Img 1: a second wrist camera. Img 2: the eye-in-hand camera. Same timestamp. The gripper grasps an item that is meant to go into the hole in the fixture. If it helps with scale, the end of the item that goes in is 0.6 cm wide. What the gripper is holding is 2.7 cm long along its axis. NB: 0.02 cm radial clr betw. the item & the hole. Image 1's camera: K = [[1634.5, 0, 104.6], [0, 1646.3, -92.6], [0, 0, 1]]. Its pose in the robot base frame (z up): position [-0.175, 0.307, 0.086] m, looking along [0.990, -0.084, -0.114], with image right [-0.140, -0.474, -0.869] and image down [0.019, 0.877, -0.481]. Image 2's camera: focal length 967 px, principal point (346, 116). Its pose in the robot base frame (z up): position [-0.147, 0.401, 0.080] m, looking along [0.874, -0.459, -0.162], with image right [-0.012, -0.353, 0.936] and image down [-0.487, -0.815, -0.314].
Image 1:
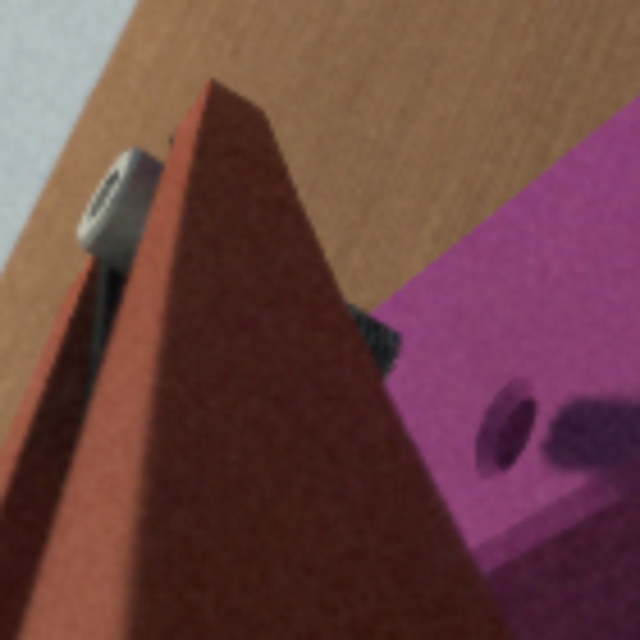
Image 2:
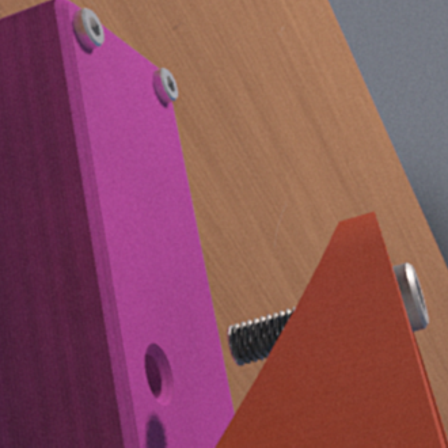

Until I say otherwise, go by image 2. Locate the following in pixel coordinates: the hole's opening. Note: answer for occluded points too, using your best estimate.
(159, 374)
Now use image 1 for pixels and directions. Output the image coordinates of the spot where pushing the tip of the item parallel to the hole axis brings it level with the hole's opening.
(500, 426)
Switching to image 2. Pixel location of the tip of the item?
(234, 346)
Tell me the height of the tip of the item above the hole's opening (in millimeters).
11.6 mm
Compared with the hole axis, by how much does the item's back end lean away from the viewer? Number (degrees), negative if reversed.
3
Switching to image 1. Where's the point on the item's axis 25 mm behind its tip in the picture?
(126, 207)
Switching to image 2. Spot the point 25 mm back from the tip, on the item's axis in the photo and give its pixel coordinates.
(404, 298)
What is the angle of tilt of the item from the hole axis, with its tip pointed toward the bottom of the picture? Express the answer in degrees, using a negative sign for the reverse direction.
-1
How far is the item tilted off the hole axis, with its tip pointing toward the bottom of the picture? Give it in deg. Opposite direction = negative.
-1
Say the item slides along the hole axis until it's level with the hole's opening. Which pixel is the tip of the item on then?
(159, 368)
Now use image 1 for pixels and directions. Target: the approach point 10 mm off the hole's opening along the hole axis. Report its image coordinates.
(403, 373)
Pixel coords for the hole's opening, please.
(505, 427)
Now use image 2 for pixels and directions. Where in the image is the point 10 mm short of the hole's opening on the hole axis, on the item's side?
(224, 354)
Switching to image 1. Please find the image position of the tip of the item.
(382, 363)
